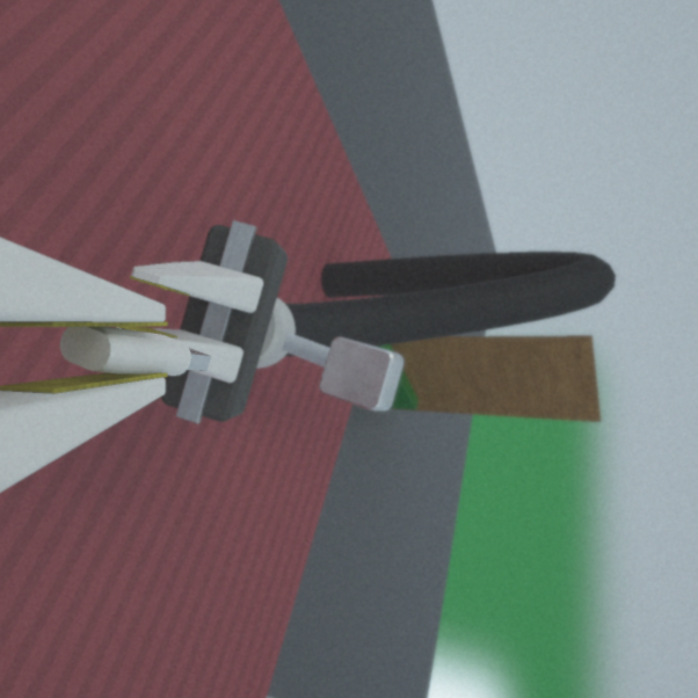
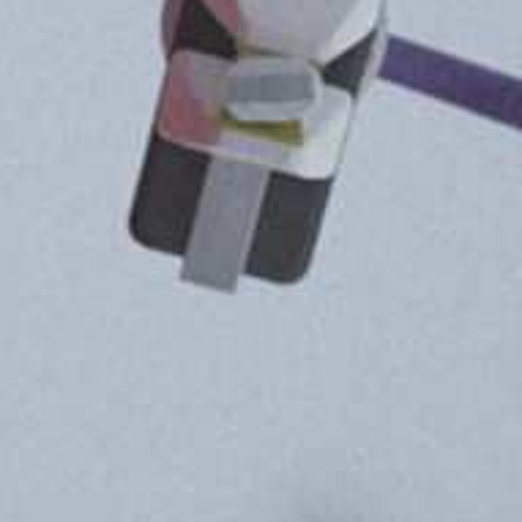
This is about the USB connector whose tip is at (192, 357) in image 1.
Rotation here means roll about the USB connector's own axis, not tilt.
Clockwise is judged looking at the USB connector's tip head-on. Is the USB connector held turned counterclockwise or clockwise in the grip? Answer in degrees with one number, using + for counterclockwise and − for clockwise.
+17
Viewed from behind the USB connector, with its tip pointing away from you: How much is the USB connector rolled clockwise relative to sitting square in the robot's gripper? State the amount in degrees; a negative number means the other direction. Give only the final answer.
+17
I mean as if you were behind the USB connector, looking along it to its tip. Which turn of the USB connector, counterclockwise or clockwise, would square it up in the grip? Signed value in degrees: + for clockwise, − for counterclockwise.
-17
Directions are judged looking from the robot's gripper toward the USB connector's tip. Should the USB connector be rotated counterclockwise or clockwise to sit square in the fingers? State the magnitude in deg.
17° counterclockwise
